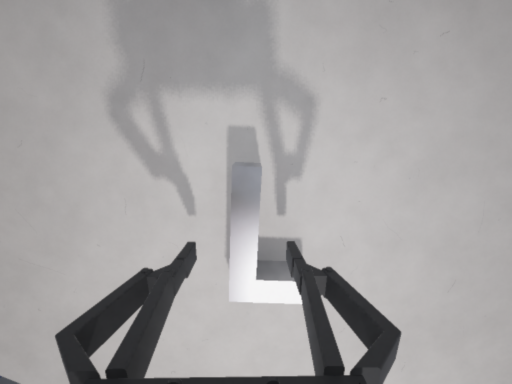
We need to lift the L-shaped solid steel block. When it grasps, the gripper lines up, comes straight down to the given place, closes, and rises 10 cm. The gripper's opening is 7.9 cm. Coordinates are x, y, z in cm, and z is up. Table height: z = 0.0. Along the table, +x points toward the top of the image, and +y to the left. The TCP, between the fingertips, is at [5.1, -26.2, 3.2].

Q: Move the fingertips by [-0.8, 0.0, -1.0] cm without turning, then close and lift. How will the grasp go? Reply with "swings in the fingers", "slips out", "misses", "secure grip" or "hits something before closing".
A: secure grip

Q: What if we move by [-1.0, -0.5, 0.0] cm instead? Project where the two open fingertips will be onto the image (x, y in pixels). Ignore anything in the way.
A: [203, 260] and [291, 260]

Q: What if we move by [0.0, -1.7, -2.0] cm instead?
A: [219, 239] and [300, 239]

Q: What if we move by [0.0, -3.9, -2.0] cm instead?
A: [242, 239] and [322, 239]

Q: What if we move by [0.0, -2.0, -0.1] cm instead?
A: [219, 249] and [308, 249]
